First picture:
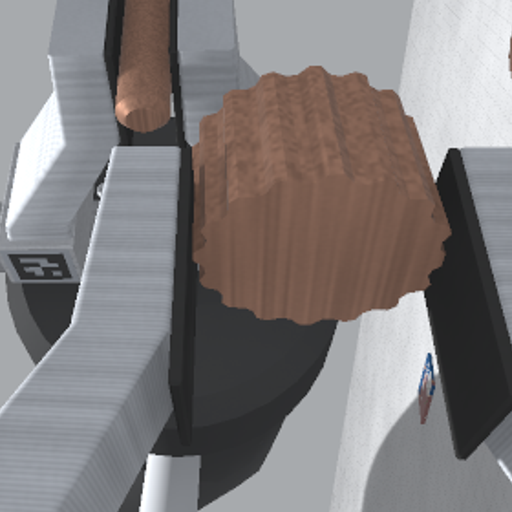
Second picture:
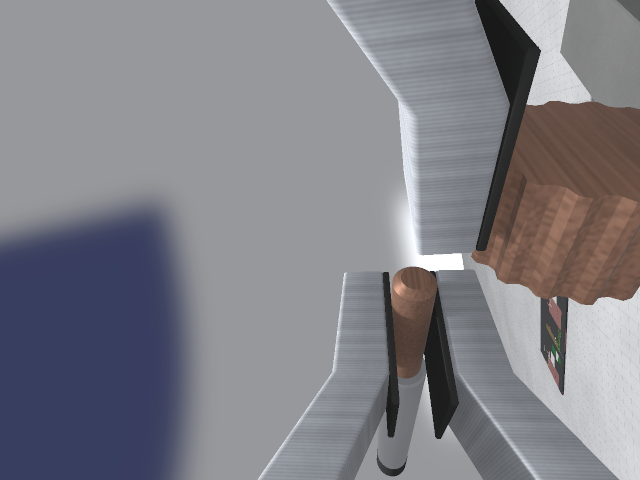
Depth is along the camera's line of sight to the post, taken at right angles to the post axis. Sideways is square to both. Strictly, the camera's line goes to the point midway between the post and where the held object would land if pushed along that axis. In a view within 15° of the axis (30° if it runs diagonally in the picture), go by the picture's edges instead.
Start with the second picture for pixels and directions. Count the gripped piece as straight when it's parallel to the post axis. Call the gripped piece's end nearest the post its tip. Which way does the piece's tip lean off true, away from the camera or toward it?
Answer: Toward

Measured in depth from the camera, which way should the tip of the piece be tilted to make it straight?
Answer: Away from the camera

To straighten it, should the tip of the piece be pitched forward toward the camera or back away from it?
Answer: The tip should be pitched back away from the camera.

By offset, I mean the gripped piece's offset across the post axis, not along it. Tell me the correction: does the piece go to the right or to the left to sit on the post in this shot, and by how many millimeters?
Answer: To the left, 20.1 millimeters

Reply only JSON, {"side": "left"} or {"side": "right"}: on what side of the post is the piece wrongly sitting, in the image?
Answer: {"side": "right"}

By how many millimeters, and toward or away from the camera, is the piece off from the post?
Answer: 11.2 mm away from the camera.

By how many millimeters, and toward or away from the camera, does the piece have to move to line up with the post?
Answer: 11.2 mm toward the camera.

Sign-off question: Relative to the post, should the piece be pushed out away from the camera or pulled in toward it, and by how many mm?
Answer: In toward the camera, 11.2 mm

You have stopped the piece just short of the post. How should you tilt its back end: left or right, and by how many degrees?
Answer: Right, 2.1°

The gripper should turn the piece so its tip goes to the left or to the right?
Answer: So the tip goes to the left.
